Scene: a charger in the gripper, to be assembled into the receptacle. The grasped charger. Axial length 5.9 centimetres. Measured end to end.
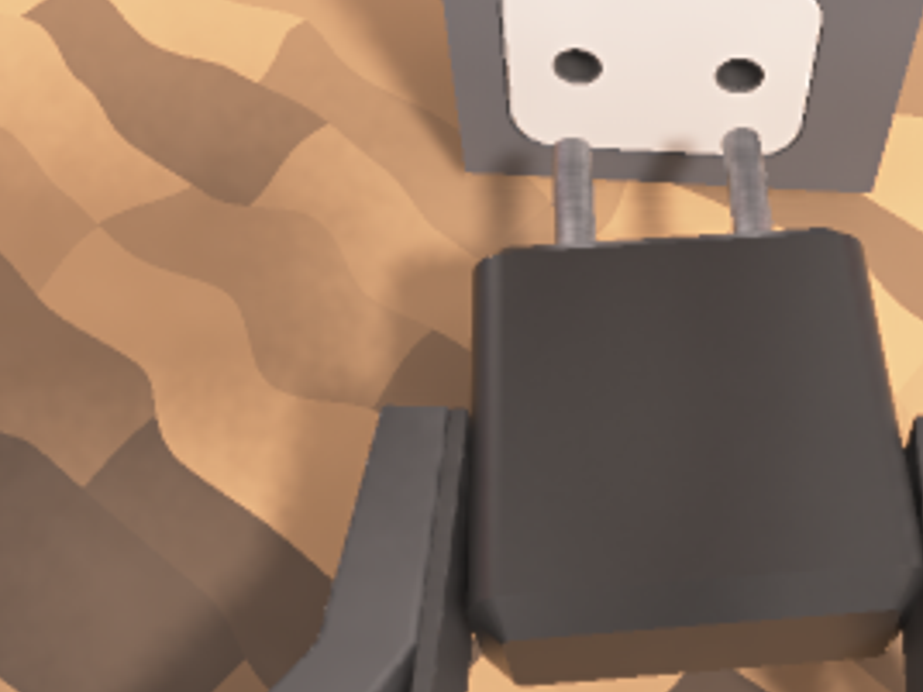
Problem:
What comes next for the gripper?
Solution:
Swing the charger's tail end 6 degrees left, pivoting on its tip. Twist it 3 degrees clockwise, as seen from its tail end. Then slide it straight in.
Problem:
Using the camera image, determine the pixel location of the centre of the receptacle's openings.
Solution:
(658, 71)
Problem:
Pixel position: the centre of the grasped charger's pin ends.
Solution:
(656, 142)
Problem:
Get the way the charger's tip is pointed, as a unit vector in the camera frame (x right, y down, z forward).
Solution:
[-0.09, -0.83, 0.55]
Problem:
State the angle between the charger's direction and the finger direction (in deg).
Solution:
6 degrees
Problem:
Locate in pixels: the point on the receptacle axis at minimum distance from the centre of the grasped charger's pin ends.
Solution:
(656, 142)
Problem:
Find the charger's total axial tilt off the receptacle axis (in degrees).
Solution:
6 degrees
